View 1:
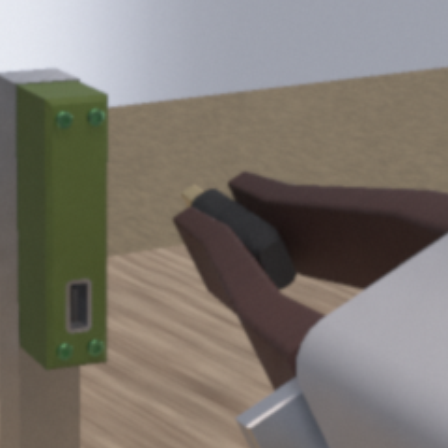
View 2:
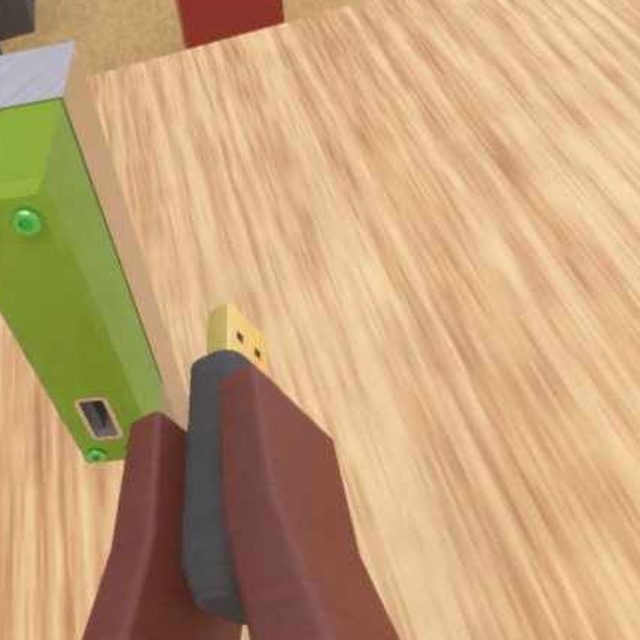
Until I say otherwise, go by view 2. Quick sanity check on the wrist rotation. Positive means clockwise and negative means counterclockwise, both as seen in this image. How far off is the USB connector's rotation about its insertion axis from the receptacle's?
-27.3°
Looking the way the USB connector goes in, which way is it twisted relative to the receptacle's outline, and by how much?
Counterclockwise, 27.3°
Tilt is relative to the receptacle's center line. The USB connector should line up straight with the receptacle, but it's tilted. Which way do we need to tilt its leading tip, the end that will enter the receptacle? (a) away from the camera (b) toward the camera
a
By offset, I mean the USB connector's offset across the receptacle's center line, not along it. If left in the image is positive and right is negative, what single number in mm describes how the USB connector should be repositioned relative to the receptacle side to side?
+25.9 mm
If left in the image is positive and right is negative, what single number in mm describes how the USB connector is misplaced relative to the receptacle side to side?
-25.9 mm
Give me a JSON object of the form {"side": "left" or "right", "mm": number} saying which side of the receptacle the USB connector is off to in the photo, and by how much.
{"side": "right", "mm": 25.9}
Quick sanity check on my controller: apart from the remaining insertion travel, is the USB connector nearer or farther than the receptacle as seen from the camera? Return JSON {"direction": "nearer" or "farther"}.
{"direction": "nearer"}
